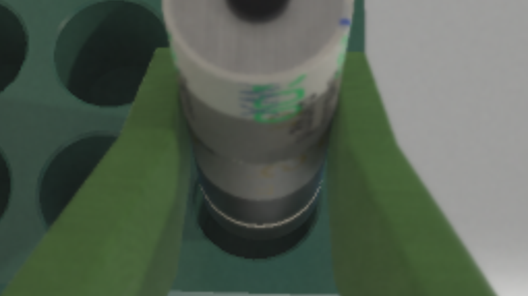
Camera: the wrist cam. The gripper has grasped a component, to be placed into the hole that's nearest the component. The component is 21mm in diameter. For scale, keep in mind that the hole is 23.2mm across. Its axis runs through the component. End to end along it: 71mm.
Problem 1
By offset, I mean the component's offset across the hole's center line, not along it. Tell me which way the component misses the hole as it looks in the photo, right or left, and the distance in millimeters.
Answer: Right, 1 millimeter
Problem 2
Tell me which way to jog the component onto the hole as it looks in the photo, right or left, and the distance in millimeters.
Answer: Left, 1 millimeter
